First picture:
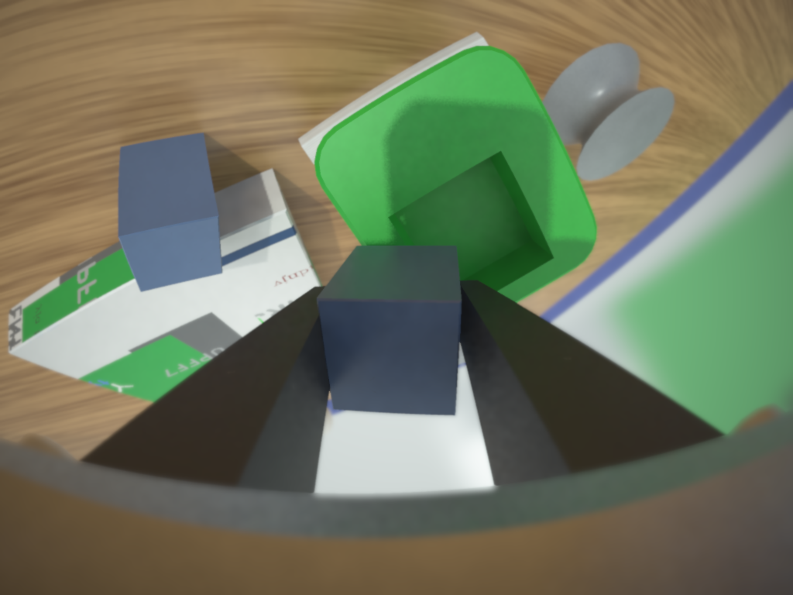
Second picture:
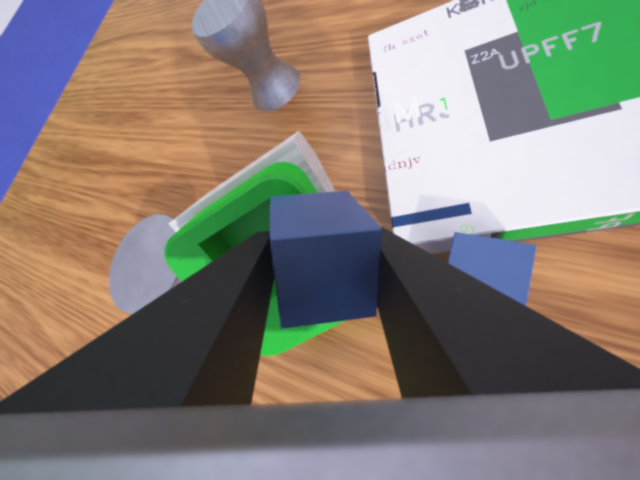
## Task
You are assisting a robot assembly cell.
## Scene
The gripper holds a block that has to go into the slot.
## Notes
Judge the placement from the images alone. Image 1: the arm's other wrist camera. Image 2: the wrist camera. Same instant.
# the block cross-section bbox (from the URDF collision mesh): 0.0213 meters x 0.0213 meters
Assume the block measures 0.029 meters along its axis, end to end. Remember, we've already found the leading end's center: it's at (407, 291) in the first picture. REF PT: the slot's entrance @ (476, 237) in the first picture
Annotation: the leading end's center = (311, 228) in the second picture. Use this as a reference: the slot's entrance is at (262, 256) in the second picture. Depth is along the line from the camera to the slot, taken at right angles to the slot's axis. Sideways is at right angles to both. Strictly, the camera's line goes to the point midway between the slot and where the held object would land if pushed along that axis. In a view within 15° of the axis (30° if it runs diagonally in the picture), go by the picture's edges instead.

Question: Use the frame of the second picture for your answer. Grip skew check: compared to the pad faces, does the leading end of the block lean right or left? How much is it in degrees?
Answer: Left, 8°

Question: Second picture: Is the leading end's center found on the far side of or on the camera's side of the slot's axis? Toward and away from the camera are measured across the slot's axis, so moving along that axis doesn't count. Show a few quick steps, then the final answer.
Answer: The second picture: leading end at (311, 228), slot at (262, 256)
The first picture: leading end at (407, 291), slot at (476, 237)
Let g be the gap along the axis, d the offset away from the second picture's camera, and s the offset to the right in the second picture
s ≈ 12.5 mm
In the second picture it looks -12.0 mm out along the axis: 0.48 g + 0.87 d - 0.12 s = -12.0
In the first picture it looks -0.1 mm out along the axis: 0.33 g - 0.55 d - 0.76 s = -0.1
Solving: g = 4.4 mm, d = -14.5 mm
Answer: Camera's side

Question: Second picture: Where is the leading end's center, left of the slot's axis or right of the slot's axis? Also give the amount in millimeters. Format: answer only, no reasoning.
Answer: Right, 12.5 mm

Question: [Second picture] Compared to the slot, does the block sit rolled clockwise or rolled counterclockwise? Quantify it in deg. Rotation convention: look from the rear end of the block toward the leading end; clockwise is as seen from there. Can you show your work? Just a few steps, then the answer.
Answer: Across its leading end, its midline runs from (274, 232) to (347, 225)
Matched to the slot, that would run from (280, 248) to (342, 208)
So it's rolled about 30° clockwise
Answer: Clockwise, 30°

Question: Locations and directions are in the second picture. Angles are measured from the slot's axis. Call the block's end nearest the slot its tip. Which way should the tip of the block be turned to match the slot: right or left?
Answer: Right
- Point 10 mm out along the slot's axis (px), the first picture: (486, 250)
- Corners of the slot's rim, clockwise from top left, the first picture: (388, 217), (500, 150), (554, 258), (451, 316)
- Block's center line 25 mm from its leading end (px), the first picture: (393, 350)
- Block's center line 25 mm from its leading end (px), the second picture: (325, 272)
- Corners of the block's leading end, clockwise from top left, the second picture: (270, 196), (347, 190), (346, 257), (277, 264)
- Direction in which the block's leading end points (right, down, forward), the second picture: [-0.15, -0.41, 0.90]
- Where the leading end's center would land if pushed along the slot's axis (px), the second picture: (311, 223)
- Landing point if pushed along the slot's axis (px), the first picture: (406, 284)

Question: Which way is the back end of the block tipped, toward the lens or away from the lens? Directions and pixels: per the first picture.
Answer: Toward the lens

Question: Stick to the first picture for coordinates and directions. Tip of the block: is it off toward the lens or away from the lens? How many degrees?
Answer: Away from the lens, 3°
